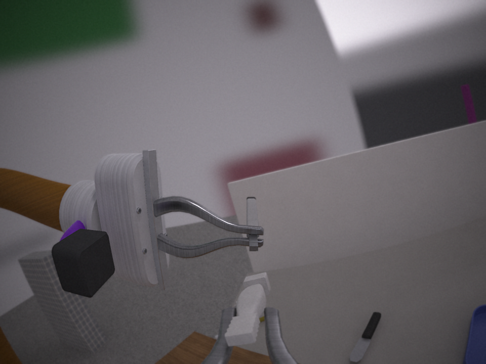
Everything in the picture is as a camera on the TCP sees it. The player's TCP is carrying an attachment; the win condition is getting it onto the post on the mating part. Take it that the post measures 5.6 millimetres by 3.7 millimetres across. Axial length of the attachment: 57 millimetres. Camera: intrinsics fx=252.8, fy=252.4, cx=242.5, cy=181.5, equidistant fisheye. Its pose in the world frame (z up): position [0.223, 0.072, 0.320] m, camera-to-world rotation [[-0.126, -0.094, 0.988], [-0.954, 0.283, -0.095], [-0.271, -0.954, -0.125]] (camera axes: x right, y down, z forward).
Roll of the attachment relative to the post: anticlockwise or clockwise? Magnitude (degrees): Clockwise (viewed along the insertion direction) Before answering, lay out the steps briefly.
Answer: Across its leading end, its midline runs from (247, 284) to (268, 280)
Matched to the post, that would run from (247, 281) to (268, 282)
So it's rolled about 17° anticlockwise
Answer: anticlockwise, 17 degrees

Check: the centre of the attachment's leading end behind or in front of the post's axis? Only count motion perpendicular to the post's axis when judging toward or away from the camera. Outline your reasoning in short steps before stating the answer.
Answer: Leading end at (258, 282), post at (253, 248)
Gap along the axis ≈ 33.3 mm
Pushed straight on, it lands at (256, 253)
Its miss has a component of 5.2 px away from the viewer
Scale that way ≈ 1.36 px/mm
Offset = 5.2 / 1.36 = 3.8 mm
Answer: behind

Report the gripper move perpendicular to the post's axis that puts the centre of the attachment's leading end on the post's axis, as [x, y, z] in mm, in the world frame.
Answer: [-0.2, 0.6, 4.0]

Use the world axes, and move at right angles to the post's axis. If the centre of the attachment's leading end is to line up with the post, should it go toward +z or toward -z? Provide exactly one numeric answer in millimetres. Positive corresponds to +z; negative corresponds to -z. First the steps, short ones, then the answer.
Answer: Move to the right ≈ -1.3 mm, along [-0.15, -0.97, -0.20]
Move away from the viewer ≈ -3.8 mm, along [0.10, 0.19, -0.98]
z: -1.3 × -0.2 + -3.8 × -0.98 = 4.0 mm
Answer: 4.0

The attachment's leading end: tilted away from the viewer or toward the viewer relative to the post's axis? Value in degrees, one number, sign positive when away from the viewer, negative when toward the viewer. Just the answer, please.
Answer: 15

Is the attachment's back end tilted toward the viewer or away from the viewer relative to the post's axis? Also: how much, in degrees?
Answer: toward, 15 degrees

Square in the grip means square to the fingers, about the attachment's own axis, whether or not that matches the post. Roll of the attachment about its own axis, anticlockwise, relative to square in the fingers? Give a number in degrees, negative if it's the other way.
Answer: 16

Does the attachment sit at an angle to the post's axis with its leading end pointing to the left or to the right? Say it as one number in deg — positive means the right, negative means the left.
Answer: 7

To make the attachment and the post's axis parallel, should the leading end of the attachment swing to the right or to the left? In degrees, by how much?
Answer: left, 7 degrees

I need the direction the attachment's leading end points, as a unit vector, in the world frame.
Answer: [0.95, -0.23, -0.22]
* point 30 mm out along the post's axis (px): (255, 273)
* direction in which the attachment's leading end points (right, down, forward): [0.16, 0.05, 0.99]
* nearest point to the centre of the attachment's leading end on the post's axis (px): (255, 276)
